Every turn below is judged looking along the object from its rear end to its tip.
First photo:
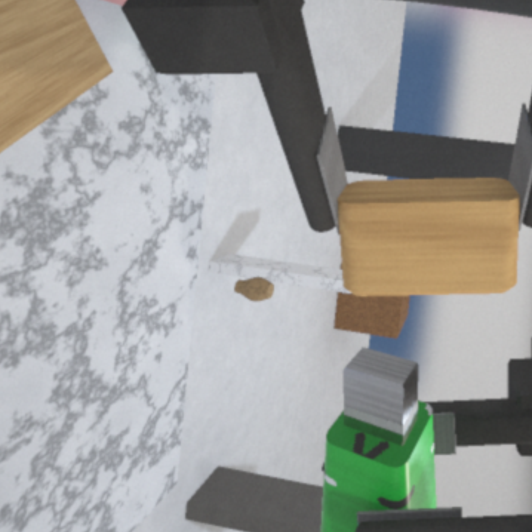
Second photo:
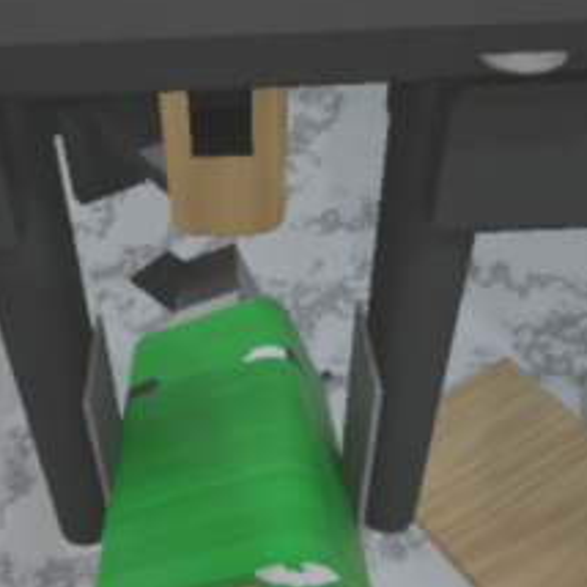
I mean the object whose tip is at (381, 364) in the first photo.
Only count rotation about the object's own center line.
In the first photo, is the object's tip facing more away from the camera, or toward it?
Toward
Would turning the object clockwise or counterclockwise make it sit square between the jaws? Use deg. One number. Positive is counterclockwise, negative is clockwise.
-21
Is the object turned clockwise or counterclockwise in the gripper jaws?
Counterclockwise
